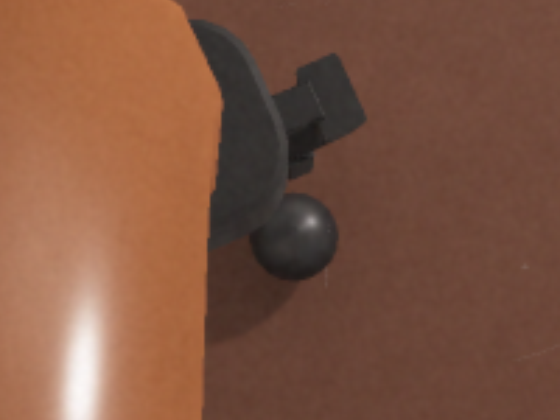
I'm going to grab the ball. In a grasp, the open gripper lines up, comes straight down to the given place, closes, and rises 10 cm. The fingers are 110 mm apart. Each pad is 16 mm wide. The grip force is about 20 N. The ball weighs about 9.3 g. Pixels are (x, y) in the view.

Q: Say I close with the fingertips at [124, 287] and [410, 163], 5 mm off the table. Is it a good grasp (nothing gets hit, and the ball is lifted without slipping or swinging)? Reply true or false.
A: true
